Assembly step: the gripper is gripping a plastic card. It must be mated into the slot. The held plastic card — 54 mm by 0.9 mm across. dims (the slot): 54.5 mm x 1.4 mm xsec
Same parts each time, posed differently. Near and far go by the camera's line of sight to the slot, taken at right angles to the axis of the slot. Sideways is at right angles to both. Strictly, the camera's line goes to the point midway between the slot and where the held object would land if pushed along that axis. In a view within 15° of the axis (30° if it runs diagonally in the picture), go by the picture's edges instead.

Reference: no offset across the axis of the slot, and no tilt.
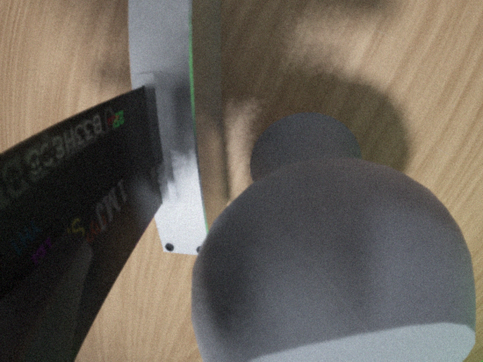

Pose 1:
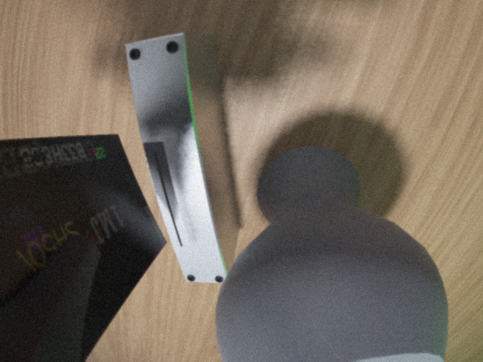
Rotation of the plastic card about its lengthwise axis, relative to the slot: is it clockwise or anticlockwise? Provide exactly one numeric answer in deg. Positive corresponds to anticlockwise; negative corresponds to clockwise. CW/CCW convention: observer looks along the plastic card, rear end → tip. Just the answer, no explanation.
+18
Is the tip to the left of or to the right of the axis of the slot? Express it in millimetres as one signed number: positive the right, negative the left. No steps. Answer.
-14.6
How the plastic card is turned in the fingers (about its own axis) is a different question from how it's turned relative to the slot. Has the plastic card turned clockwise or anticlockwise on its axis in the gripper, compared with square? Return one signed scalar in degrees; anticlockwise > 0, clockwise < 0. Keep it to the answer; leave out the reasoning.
+24
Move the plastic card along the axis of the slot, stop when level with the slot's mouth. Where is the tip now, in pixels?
(147, 181)
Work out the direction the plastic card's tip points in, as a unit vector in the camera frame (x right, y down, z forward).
[-0.10, -0.07, 0.99]

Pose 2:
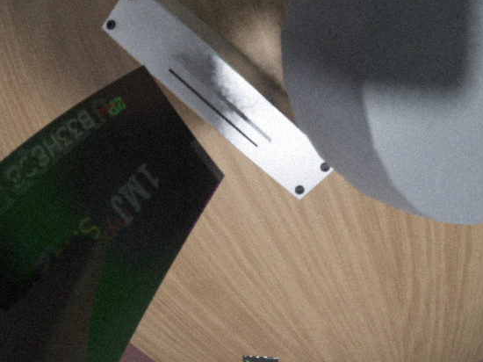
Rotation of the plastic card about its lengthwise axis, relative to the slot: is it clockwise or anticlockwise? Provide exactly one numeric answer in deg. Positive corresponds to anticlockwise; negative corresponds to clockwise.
-16
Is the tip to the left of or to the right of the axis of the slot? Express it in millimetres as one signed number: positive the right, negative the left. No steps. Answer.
-6.4
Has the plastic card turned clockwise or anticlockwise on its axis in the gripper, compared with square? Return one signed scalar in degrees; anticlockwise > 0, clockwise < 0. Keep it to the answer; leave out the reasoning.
+33
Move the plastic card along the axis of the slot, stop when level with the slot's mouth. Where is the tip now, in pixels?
(199, 108)
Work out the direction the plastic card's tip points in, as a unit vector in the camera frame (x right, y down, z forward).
[0.24, -0.55, 0.80]
